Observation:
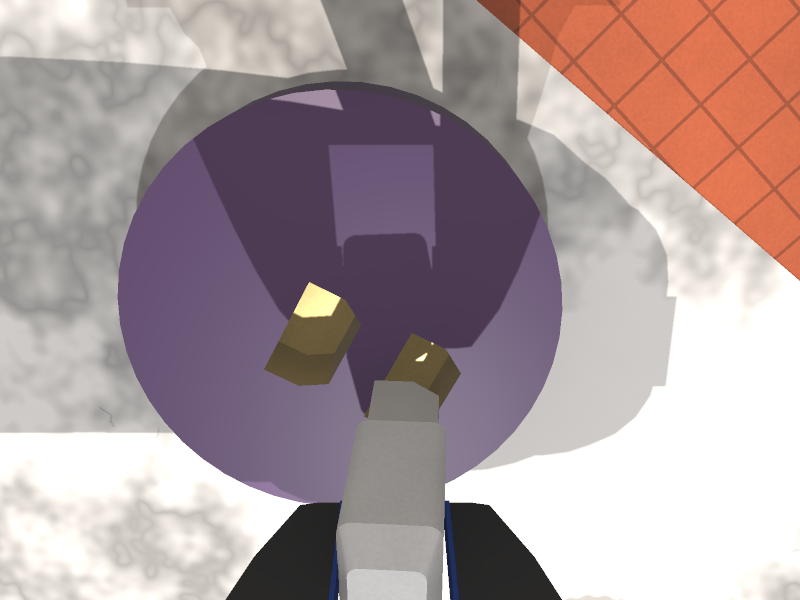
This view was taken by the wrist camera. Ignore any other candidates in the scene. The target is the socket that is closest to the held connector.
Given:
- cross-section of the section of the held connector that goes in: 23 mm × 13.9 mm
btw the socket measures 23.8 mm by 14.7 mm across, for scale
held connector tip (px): [406, 424]
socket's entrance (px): [415, 388]
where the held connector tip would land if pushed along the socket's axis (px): [406, 406]
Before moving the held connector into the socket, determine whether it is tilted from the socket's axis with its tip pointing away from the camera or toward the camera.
toward
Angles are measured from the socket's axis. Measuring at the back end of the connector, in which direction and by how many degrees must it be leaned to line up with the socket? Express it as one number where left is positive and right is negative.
-4°
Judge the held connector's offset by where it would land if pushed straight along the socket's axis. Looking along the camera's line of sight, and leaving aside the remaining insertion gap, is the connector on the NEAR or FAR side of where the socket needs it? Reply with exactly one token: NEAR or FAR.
FAR
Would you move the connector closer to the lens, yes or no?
Yes
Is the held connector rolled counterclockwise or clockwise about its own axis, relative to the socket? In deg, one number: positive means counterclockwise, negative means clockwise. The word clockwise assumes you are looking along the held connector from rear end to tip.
28
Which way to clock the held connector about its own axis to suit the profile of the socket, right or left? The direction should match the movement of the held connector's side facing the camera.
right
